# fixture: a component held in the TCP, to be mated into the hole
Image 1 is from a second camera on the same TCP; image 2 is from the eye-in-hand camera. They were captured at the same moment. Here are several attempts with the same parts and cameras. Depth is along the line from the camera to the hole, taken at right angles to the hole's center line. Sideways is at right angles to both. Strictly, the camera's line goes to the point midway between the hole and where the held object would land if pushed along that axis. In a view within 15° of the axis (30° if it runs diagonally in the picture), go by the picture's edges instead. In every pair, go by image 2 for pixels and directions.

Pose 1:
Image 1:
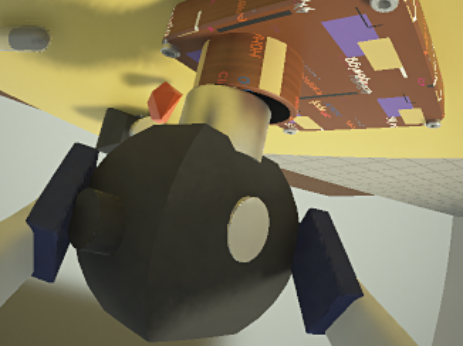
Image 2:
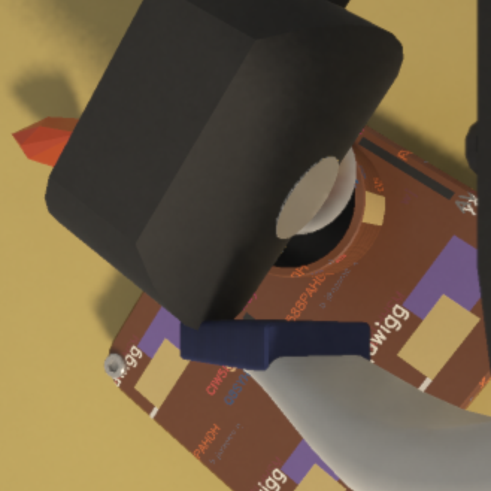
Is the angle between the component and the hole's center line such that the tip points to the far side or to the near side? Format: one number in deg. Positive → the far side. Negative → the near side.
-1
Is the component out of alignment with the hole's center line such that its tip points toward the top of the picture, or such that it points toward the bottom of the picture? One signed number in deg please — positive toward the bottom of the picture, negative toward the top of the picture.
2
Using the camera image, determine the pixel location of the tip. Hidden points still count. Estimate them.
[299, 176]
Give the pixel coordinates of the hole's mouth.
[289, 201]
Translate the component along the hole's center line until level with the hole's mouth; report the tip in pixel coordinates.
[300, 176]

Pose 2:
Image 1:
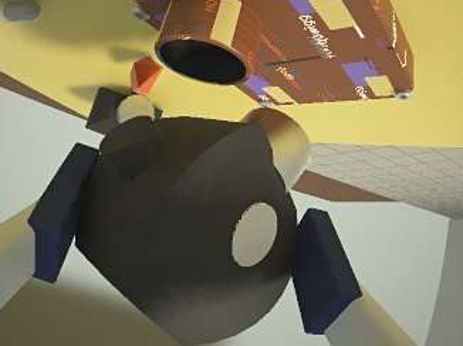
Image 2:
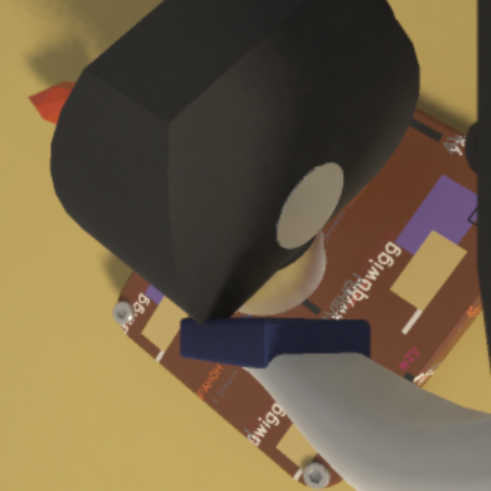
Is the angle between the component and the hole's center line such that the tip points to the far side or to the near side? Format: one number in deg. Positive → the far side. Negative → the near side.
1
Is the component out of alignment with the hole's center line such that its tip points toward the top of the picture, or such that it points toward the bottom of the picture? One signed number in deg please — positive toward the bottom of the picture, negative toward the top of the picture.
32
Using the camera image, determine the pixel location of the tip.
[265, 266]
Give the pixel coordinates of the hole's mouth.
[288, 143]
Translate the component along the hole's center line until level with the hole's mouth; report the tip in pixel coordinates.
[293, 270]

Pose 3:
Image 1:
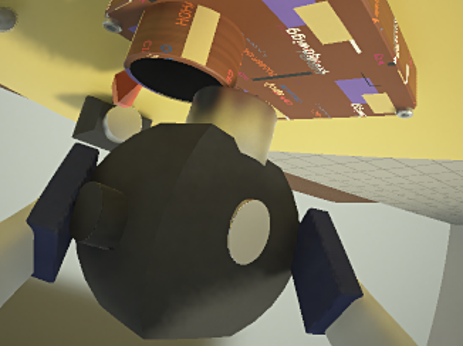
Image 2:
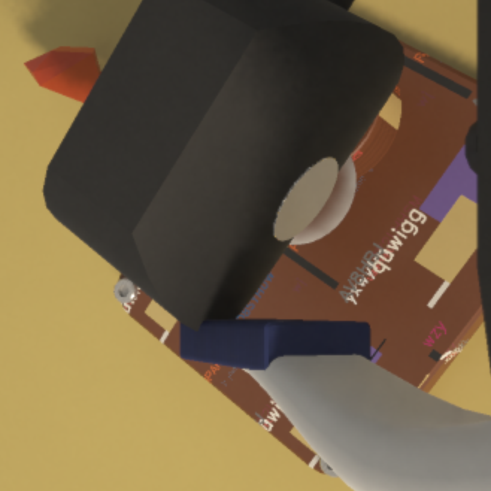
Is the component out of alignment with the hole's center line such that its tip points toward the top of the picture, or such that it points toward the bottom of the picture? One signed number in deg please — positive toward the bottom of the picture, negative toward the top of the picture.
3
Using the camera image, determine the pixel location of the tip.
[298, 187]
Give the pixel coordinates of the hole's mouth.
[304, 100]
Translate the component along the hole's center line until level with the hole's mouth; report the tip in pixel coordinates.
[300, 187]

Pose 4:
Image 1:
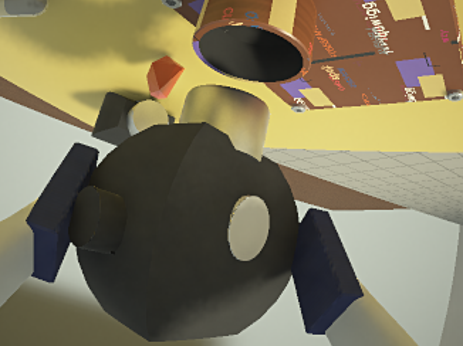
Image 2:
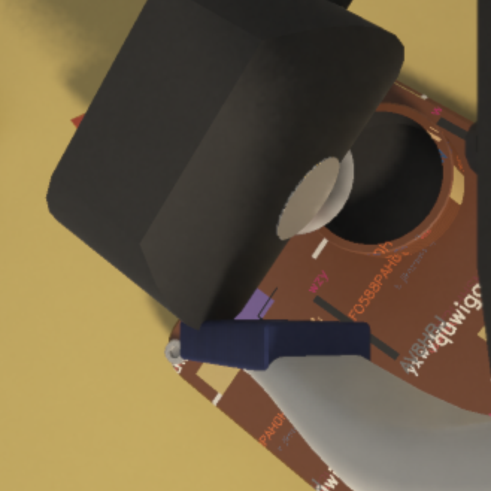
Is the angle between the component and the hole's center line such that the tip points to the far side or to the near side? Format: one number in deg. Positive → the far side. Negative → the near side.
0
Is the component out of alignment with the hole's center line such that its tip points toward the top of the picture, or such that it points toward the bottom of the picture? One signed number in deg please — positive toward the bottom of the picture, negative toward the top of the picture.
0
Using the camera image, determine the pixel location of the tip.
[296, 176]
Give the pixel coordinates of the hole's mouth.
[372, 178]
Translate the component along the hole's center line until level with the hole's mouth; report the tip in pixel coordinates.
[309, 182]

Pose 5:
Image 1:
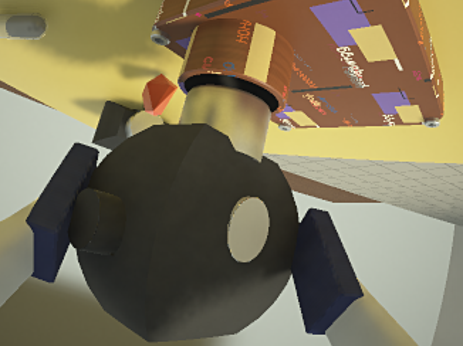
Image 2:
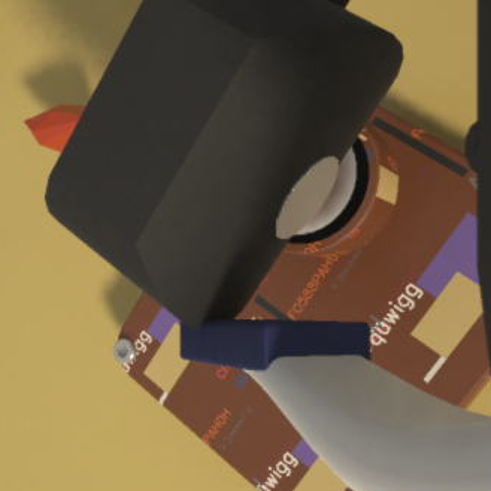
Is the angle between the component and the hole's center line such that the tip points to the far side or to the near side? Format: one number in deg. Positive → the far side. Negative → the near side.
0
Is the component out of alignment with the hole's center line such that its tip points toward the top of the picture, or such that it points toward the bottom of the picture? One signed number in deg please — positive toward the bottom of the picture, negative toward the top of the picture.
0
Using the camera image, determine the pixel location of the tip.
[299, 176]
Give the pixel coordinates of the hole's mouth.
[302, 177]
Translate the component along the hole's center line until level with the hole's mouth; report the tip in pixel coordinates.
[302, 177]

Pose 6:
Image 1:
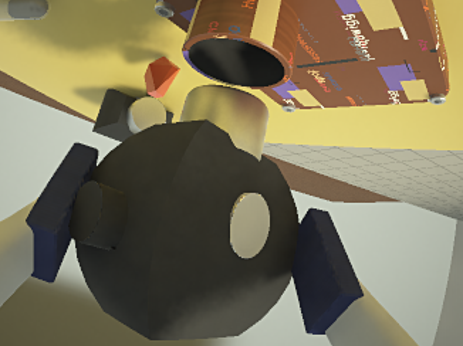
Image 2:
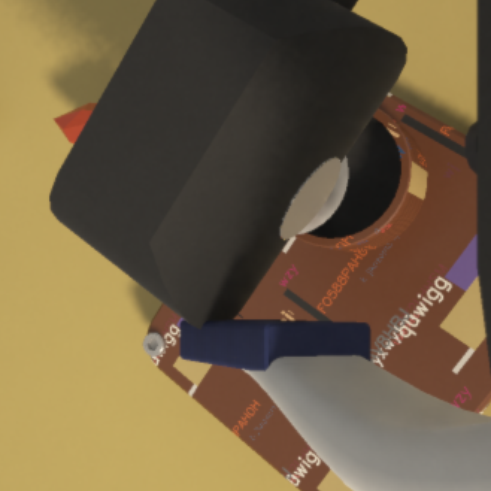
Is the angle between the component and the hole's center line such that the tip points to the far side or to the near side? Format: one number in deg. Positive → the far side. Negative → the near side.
3
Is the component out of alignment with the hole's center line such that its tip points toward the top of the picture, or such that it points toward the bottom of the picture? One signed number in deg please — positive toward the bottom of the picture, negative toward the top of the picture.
2
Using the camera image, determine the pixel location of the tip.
[290, 178]
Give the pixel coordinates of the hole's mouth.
[334, 173]
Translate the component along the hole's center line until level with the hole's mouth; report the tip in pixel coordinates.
[305, 184]
